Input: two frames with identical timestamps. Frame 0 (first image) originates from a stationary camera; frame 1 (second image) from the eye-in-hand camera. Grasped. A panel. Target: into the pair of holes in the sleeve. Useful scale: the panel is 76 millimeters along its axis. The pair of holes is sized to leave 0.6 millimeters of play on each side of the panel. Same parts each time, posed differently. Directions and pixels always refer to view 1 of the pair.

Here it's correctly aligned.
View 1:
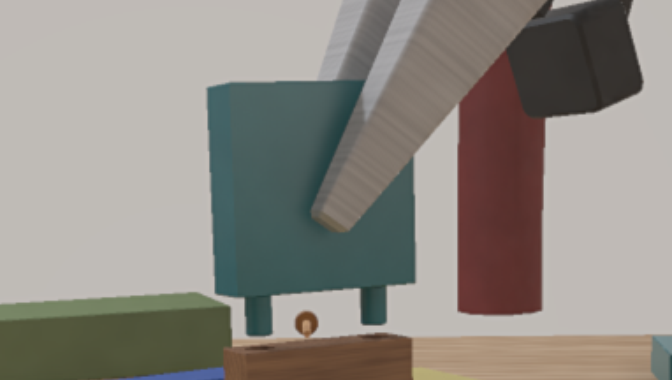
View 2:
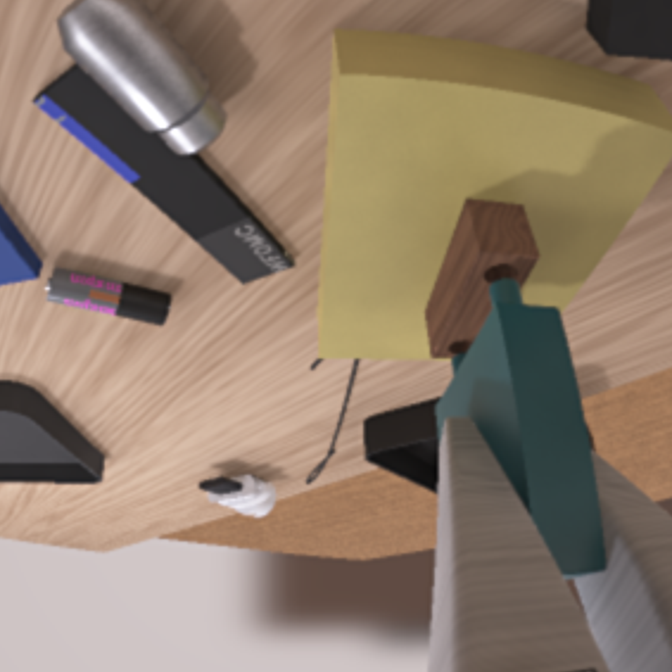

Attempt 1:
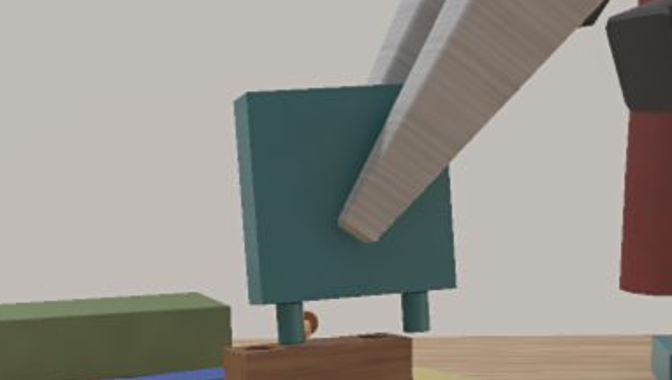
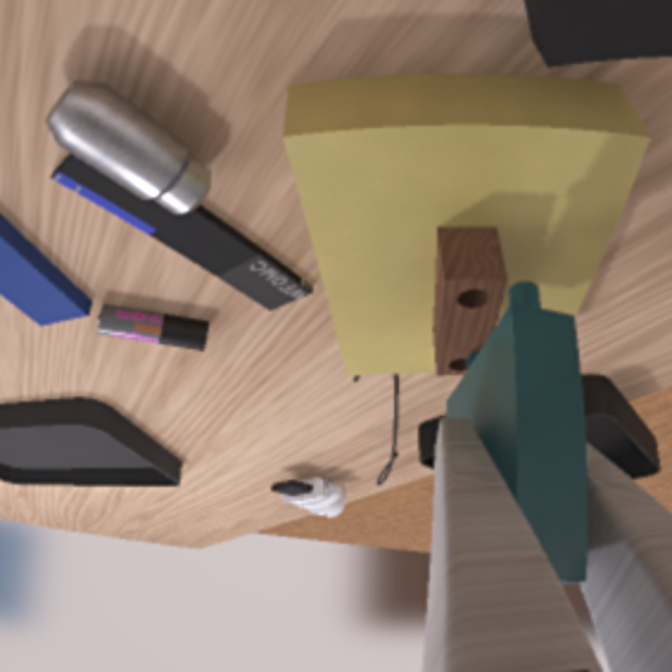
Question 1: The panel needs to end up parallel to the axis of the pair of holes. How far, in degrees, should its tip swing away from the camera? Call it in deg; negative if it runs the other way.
+4

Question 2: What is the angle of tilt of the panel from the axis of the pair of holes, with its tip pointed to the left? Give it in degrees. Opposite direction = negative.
-2

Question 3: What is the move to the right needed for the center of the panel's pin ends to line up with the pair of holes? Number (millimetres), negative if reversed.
-12

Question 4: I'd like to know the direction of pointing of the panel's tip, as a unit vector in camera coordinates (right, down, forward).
[0.08, 0.99, 0.08]

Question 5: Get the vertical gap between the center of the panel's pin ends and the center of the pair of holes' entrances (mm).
2

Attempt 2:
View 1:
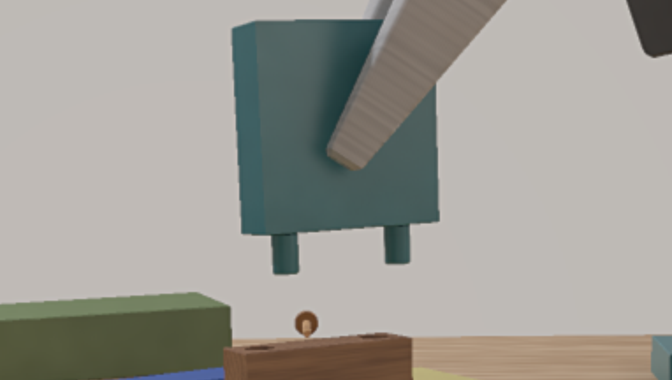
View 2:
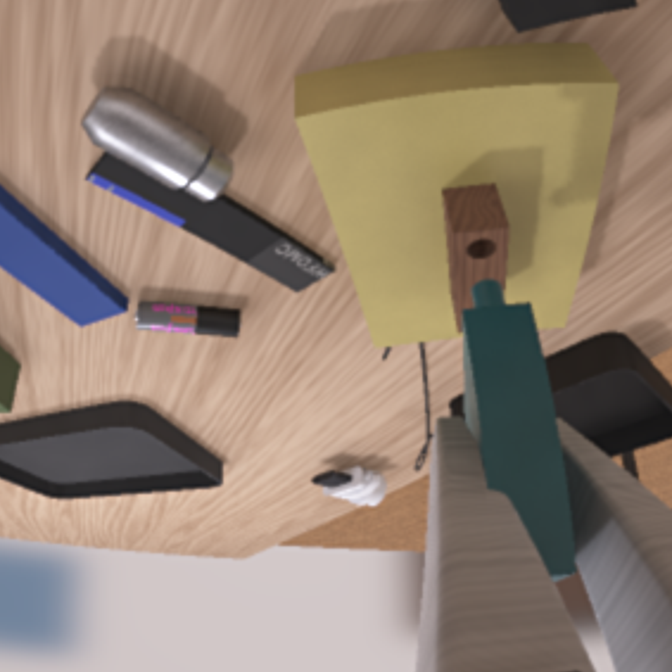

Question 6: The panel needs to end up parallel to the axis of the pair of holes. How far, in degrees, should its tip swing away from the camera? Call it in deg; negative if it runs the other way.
0

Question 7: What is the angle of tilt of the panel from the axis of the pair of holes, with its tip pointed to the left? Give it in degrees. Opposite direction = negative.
-1

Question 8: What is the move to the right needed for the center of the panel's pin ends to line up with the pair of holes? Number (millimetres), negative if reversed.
-8

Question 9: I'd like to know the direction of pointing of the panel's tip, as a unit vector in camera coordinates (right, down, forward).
[0.06, 0.99, 0.15]

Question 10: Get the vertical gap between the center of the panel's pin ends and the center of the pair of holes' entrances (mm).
22

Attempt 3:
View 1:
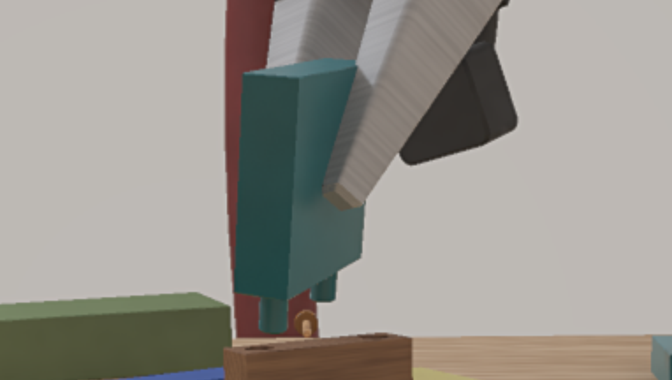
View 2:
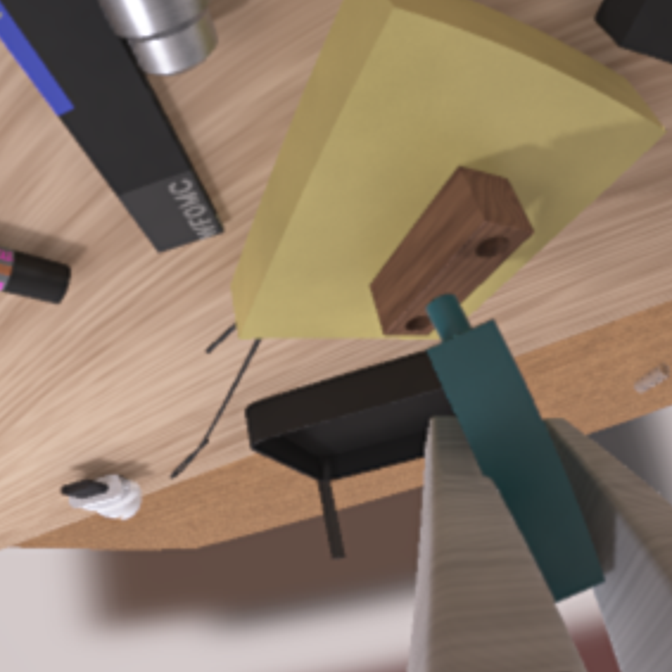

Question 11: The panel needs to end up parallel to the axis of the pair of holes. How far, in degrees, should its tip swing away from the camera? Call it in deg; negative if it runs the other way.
-10

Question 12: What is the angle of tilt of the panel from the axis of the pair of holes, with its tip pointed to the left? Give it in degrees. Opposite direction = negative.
+5

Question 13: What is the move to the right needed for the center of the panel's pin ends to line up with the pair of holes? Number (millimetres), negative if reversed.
+6

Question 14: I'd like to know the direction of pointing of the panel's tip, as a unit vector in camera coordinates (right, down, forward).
[-0.03, 0.95, 0.32]

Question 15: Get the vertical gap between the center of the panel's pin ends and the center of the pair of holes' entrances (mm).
9
